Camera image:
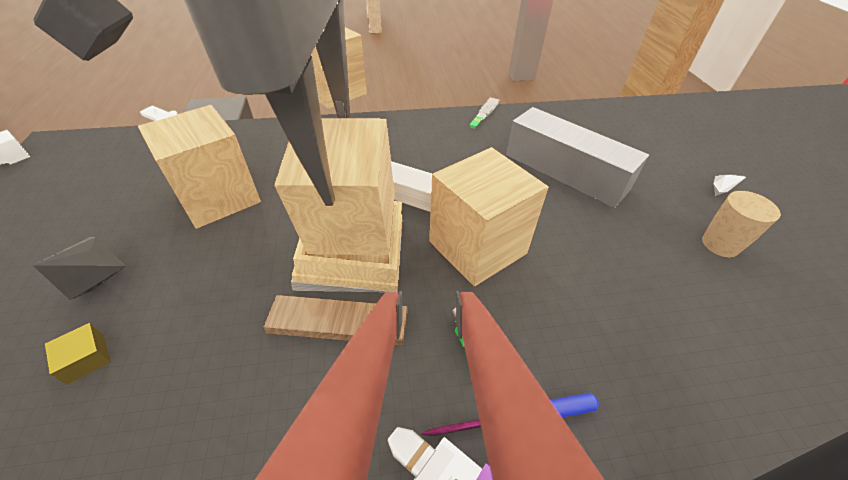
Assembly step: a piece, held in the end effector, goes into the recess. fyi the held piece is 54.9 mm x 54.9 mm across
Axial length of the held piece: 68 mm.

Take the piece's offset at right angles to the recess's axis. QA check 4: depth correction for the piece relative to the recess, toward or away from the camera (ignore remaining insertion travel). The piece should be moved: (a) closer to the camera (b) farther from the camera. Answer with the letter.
b
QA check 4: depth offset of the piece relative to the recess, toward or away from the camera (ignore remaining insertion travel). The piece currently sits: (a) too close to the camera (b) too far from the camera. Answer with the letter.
a
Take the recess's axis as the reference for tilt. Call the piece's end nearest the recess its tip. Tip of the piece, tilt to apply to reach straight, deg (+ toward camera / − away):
7°
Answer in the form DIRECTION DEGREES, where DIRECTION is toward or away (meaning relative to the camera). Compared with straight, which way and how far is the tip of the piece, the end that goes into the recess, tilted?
away 7
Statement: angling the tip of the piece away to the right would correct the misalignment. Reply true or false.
false
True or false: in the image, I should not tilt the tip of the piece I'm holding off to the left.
False
